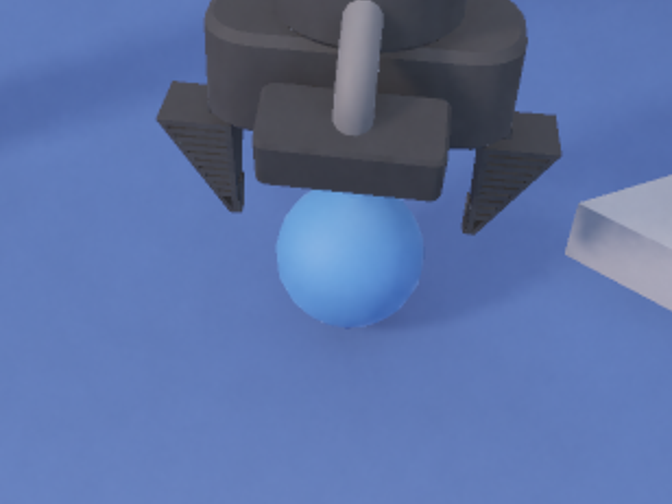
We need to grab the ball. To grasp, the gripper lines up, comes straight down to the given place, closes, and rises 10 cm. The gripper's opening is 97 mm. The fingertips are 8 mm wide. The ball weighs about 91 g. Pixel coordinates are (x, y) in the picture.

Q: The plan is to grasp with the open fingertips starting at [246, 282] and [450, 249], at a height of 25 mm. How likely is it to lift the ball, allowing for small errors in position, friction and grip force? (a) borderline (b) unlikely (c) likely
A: c
